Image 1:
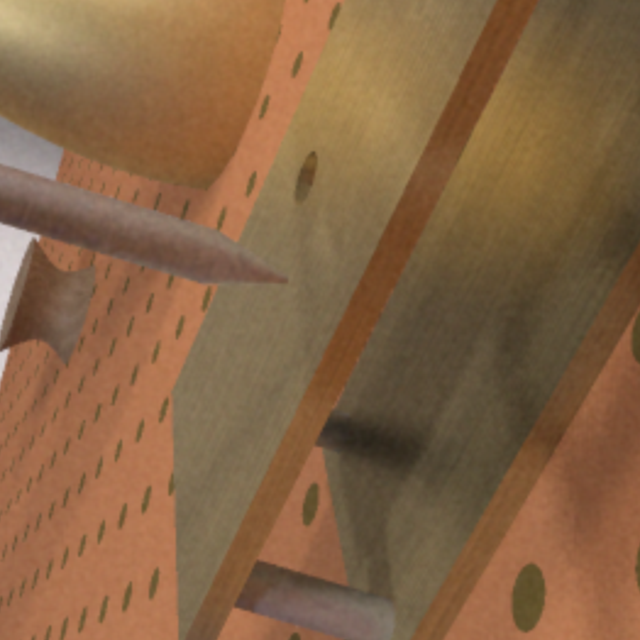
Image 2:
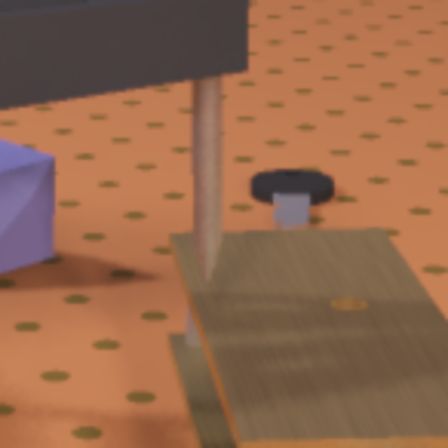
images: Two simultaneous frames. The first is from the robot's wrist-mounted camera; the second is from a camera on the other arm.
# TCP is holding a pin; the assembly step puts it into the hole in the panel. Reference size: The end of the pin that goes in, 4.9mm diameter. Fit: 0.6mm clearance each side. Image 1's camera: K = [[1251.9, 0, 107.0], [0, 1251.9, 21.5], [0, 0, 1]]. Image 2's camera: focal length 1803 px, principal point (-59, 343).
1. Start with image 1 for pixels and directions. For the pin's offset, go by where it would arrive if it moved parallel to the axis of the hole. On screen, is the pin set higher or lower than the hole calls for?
lower

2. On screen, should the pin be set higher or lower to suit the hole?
higher

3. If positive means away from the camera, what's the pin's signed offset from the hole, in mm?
-22 mm

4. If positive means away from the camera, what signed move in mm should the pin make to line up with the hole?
+22 mm

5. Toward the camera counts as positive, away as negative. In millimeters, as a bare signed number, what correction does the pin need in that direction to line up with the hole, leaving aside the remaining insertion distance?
-22
